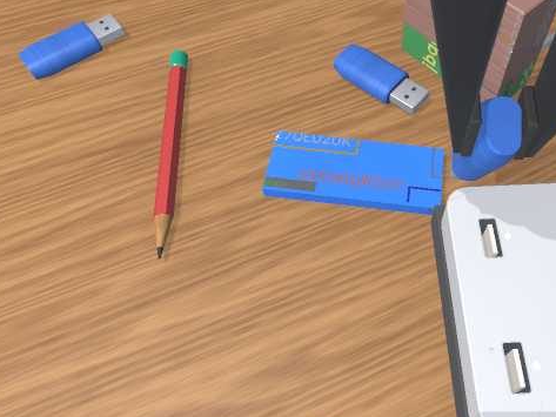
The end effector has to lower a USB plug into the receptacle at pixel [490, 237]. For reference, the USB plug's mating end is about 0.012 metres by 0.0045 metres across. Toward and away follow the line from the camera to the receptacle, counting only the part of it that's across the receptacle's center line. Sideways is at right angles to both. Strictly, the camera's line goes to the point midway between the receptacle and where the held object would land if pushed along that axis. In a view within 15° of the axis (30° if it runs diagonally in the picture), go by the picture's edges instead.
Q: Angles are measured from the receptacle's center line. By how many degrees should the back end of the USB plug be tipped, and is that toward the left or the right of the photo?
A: 13°, toward the left.
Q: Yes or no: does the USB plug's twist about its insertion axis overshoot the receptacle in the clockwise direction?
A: Yes
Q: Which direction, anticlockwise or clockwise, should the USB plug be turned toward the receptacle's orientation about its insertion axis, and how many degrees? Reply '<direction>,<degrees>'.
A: anticlockwise,7
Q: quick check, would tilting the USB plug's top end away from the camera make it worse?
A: no
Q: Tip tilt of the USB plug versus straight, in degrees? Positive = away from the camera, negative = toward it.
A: +18°
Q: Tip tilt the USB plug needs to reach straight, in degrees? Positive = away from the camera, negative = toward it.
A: -18°
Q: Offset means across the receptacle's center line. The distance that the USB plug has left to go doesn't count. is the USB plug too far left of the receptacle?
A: yes
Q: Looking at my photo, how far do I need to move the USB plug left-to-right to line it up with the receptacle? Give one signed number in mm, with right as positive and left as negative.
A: +17.5 mm
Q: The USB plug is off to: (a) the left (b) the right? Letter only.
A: a
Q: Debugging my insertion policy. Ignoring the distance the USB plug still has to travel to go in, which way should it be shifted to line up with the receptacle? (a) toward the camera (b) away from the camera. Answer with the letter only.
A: a
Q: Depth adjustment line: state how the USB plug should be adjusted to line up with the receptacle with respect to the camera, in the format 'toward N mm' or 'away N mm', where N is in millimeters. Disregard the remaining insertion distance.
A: toward 15.9 mm
